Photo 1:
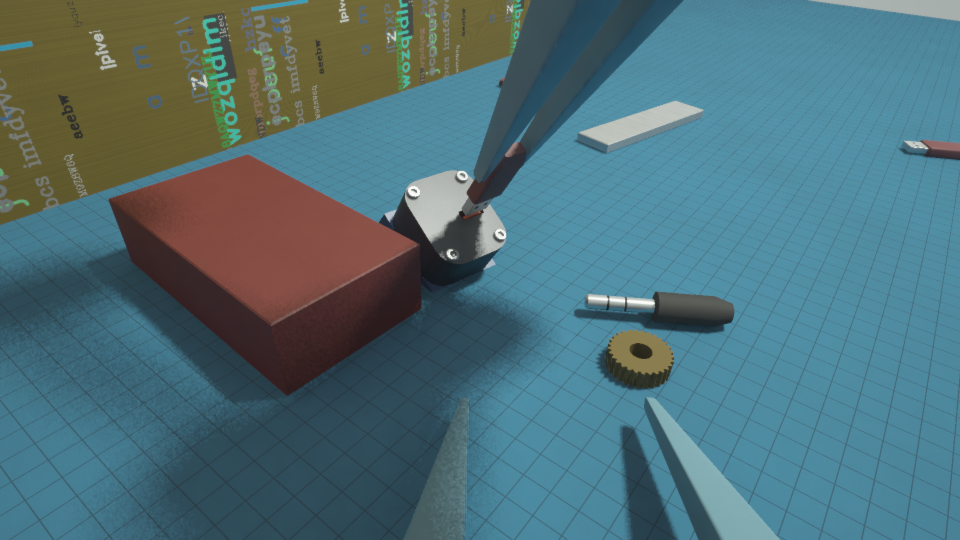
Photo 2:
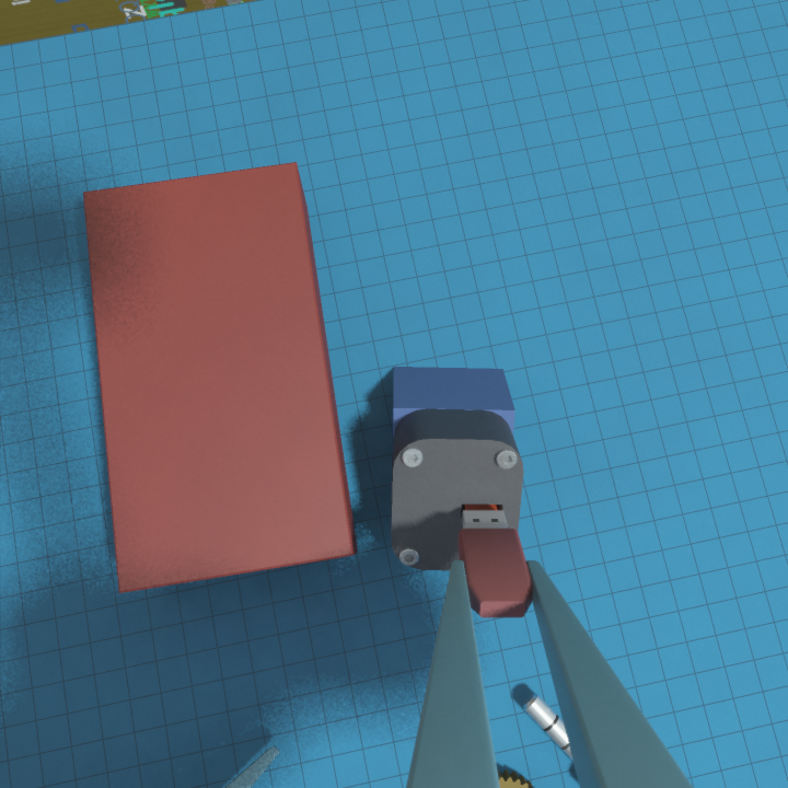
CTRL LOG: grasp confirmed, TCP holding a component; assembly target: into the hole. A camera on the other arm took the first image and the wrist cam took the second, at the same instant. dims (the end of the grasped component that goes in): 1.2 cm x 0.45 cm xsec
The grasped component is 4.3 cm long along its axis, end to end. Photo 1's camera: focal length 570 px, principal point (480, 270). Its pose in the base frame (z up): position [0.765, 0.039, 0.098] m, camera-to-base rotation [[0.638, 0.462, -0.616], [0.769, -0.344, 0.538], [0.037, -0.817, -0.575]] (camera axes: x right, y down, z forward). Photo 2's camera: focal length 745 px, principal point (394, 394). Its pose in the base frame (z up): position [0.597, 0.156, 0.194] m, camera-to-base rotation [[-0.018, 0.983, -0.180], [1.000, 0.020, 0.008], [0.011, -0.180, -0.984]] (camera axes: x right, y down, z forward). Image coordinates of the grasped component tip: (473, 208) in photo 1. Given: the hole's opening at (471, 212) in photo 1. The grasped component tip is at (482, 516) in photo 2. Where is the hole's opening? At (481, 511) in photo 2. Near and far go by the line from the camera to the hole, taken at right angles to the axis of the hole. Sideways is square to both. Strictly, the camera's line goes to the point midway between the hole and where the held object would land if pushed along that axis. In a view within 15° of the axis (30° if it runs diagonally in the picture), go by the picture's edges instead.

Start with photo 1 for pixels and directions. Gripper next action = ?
It's lined up and straight, so guide it straight in.
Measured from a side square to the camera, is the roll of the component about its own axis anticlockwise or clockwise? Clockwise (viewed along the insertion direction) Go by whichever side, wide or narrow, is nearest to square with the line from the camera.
Clockwise
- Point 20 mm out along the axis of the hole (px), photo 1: (488, 187)
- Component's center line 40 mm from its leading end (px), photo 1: (510, 154)
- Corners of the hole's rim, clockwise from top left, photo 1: (457, 211), (479, 204), (484, 212), (463, 220)
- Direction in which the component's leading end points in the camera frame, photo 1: [-0.37, 0.45, 0.81]
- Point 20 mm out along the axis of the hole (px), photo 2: (489, 549)
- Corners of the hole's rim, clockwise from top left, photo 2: (461, 503), (503, 504), (501, 518), (460, 518)
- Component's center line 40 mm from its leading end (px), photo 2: (501, 602)
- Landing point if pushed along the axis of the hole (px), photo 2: (481, 511)
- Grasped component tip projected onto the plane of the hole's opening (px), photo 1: (471, 212)
